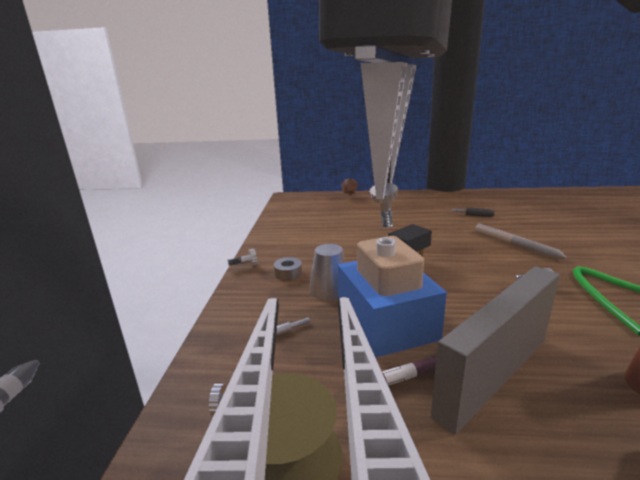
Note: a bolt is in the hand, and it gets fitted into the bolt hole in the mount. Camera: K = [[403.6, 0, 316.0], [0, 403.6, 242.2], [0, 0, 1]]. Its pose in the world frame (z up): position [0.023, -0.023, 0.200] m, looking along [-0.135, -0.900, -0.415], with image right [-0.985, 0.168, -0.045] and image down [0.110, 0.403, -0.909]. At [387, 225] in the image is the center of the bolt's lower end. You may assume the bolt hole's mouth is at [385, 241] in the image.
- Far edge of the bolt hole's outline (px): [385, 238]
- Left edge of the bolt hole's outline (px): [379, 241]
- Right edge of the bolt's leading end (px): [392, 224]
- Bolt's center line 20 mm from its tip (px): [384, 201]
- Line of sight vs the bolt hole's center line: 66 degrees
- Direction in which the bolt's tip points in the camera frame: [0.19, 0.81, 0.56]
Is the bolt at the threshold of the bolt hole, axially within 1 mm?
No
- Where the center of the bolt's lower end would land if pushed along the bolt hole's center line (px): [386, 238]
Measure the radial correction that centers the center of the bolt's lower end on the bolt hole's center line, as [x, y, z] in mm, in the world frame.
[2.2, 4.2, 0.0]
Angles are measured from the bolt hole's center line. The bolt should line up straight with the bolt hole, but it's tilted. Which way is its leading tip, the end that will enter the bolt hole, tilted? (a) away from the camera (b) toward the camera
a
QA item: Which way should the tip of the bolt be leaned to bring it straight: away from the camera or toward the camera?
The tip should be leaned 11° toward the camera.
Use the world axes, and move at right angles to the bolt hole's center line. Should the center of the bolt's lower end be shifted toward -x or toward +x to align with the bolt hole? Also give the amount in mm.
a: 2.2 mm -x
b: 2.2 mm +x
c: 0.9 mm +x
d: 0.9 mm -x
b
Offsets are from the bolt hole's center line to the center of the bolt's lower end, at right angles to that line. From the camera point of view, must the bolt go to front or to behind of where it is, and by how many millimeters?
To front, 4.6 mm
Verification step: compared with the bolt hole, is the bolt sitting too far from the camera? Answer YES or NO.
YES
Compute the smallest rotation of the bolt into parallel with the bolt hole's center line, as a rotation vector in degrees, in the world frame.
[9, -10, 0]
